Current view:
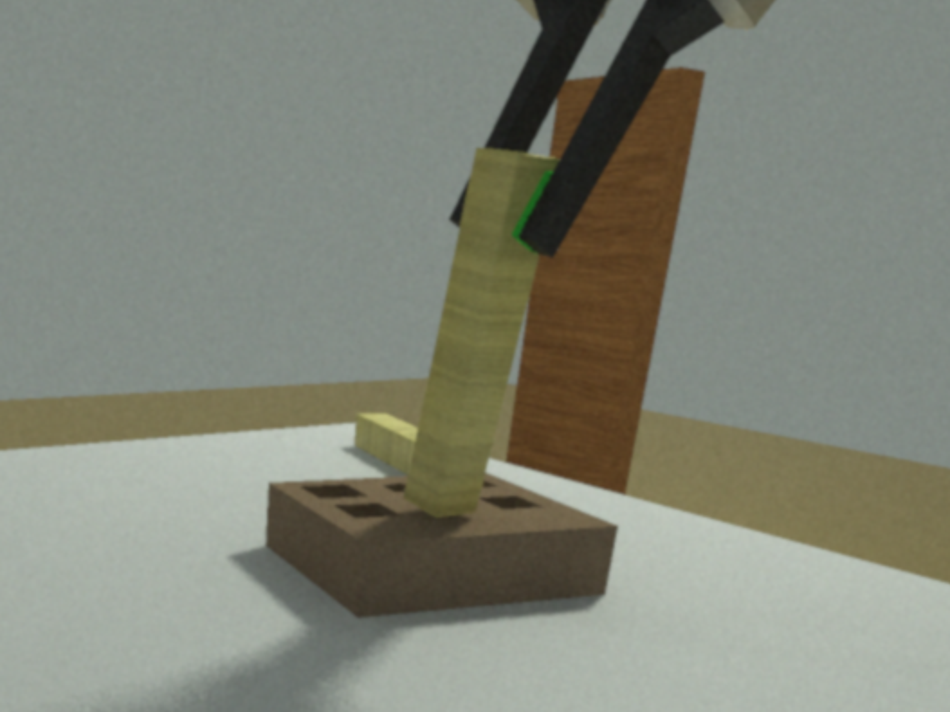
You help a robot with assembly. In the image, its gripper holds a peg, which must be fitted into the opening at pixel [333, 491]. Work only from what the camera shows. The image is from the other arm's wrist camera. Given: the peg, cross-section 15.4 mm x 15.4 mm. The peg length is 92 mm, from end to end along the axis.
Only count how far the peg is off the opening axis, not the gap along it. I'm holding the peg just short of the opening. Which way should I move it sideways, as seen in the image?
Left.
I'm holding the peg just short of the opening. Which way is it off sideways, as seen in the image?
Right.
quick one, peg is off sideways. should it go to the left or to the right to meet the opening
to the left
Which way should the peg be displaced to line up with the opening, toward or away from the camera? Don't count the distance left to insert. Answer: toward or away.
away
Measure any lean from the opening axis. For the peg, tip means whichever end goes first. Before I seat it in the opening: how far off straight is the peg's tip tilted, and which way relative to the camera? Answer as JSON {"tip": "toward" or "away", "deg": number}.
{"tip": "away", "deg": 6}
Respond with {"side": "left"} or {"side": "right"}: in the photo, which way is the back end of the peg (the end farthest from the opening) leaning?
{"side": "right"}
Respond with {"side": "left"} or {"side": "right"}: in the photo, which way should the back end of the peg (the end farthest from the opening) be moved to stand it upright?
{"side": "left"}
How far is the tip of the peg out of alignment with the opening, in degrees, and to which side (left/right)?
5 degrees, left
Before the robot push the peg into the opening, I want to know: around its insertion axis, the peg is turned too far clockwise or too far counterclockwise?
Too far counterclockwise
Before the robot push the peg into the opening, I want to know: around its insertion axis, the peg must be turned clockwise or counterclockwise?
Clockwise
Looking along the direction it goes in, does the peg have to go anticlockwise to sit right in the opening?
No
